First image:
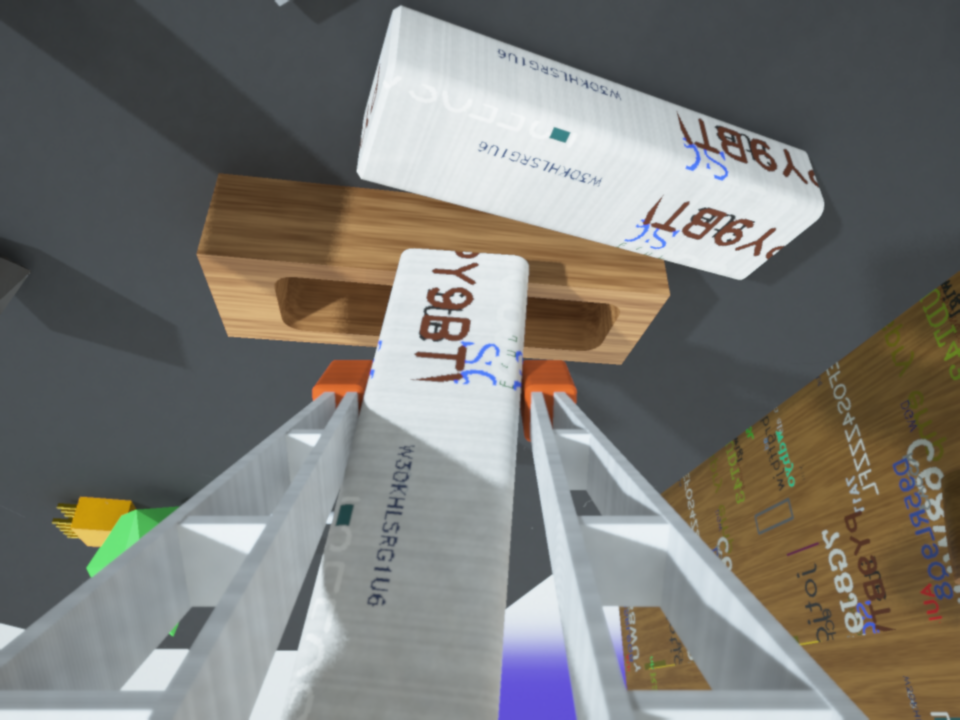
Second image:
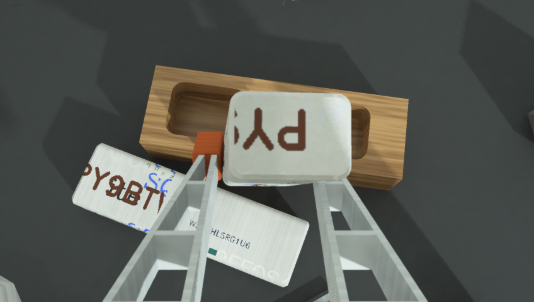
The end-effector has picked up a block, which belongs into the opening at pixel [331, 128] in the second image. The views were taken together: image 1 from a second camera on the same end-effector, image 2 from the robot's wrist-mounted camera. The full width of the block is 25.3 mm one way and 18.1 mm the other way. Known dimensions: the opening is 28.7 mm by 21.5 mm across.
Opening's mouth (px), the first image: (343, 309)
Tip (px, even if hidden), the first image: (465, 282)
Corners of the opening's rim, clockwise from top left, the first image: (271, 275), (409, 286), (405, 338), (284, 329)
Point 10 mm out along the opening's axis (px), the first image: (338, 347)
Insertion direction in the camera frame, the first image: [0.00, -0.87, 0.49]
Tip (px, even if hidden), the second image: (257, 161)
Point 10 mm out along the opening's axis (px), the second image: (334, 120)
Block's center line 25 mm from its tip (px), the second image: (263, 156)
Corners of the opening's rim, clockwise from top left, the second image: (297, 97), (371, 107), (366, 161), (289, 150)
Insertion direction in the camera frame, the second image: [0.00, 0.26, 0.96]
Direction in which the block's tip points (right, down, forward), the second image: [-0.09, 0.09, 0.99]
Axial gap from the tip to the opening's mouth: 0.26 cm
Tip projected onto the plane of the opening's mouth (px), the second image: (257, 163)
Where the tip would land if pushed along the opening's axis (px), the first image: (465, 272)

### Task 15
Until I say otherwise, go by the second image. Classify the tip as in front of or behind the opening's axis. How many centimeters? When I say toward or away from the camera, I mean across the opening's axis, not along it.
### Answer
In front, 1.88 cm

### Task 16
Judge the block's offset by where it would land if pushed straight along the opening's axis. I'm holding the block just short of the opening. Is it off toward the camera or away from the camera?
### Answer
It's off toward the camera.

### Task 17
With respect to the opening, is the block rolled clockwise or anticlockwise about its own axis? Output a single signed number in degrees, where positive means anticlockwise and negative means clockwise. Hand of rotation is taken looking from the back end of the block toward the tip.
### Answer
8

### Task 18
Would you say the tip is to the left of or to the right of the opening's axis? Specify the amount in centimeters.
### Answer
Left, 2.45 cm

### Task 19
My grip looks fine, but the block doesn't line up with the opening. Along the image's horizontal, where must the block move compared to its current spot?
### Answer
To the right of it.

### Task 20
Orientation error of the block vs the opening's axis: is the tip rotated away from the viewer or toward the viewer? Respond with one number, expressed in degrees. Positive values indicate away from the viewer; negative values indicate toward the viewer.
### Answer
9

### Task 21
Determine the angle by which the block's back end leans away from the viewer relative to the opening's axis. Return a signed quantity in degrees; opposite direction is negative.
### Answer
-9

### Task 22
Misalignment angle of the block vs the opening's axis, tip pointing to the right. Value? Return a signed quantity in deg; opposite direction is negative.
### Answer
-7

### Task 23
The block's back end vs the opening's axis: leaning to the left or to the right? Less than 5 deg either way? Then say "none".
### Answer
Right

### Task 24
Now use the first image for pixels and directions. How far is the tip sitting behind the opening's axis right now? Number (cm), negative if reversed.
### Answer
-1.74

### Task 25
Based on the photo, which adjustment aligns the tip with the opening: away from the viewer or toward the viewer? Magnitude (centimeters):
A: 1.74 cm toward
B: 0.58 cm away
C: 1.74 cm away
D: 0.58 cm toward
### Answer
C
